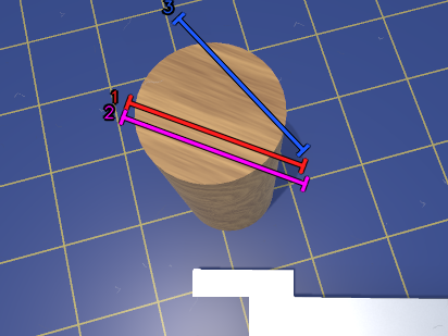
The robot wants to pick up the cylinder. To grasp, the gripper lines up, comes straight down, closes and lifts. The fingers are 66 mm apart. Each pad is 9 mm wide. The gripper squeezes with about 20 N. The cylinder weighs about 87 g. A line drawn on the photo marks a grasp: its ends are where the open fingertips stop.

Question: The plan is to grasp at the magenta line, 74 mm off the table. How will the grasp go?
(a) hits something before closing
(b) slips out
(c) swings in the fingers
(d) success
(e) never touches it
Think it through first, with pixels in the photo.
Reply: Open fingertips: (123, 117) and (305, 184)
Way in: clear.
The fingers overlap it by 23 mm from their tips.
Width at the pads: 43 mm
Once gripped, the pads press on it head-on.
Weight: about 87 g
Center of mass: (222, 159), 5 mm horizontally from the middle of where it's gripped
The pads can hold that.
Answer: d
